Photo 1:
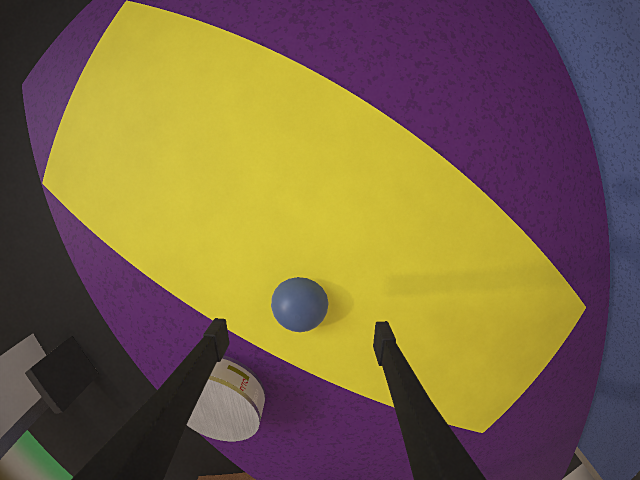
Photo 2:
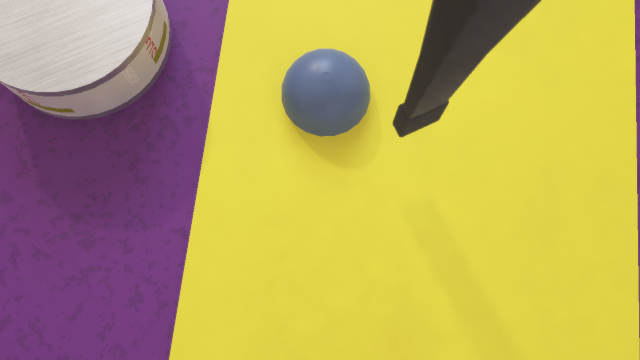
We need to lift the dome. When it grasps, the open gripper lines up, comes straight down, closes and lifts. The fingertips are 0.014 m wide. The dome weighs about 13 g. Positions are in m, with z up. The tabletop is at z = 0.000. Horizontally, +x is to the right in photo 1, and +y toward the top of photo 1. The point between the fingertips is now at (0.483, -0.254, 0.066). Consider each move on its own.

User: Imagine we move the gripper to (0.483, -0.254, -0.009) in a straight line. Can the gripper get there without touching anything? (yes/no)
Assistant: no

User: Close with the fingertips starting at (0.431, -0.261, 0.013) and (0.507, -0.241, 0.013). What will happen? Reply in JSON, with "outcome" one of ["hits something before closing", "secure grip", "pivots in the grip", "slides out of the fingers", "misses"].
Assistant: {"outcome": "slides out of the fingers"}

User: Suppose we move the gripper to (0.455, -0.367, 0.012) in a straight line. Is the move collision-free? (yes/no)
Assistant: no
